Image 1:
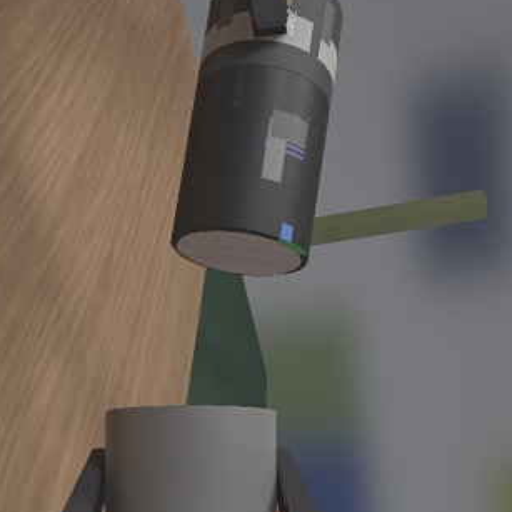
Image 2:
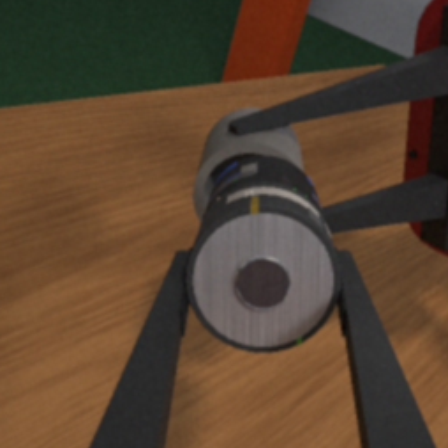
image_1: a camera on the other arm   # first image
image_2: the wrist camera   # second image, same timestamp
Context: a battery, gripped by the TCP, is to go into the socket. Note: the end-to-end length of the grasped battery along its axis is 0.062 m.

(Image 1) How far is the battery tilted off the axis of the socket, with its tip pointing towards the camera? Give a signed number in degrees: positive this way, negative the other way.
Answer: 0
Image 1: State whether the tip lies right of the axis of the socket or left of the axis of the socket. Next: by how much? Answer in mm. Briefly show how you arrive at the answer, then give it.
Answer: Tip at [238, 255], socket at [190, 412]
Gap along the axis ≈ 37.2 mm
Pushed straight in, it lands at [239, 410]
Its miss has a component of 49.0 px right
Scale that way ≈ 4.22 px/mm
Offset = 49.0 / 4.22 = 11.6 mm
=> right, 11.6 mm
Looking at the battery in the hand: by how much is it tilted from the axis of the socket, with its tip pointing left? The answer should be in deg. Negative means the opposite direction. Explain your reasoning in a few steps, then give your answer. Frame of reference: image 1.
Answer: Tip at [238, 255]
50 mm back along its center line: [268, 59]
If it were straight, that would be at [236, 56]
The difference has a component of 31.9 px right
At about 4.08 px/mm, that's 31.9 / 4.08 = 7.8 mm
Its back end leans asin(7.8 / 50) = 9° that way, so its tip points left
=> 9
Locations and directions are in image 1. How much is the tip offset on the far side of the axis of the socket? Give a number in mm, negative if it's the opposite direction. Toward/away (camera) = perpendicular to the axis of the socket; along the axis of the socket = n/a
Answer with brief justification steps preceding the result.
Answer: Image 1: tip at [238, 255], socket at [190, 412]
Image 2: tip at [263, 209], socket at [249, 197]
Let g be the gap along the axis, d the offset away from image 1's camera, and s the offset to the right in image 1
s ≈ 11.6 mm
In image 1 it looks 37.5 mm out along the axis: 1.0 g - 0.07 d = 37.5
In image 2 it looks 4.4 mm across the axis (right is positive): -1.0 d - 0.02 s = 4.4
Solving: g = 37.2 mm, d = -4.6 mm
=> -4.6
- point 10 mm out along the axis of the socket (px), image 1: [190, 371]
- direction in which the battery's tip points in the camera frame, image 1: [-0.16, 0.98, -0.09]
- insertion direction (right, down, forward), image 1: [0.00, 1.00, -0.09]
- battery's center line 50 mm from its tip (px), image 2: [263, 264]
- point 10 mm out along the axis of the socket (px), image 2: [249, 208]
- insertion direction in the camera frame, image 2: [-0.01, -0.38, 0.92]
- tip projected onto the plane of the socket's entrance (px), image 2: [264, 167]
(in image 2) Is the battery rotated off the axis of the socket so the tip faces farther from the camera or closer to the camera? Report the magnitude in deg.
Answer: farther, 9°
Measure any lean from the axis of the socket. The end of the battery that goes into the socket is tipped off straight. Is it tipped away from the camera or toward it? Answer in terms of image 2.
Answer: away
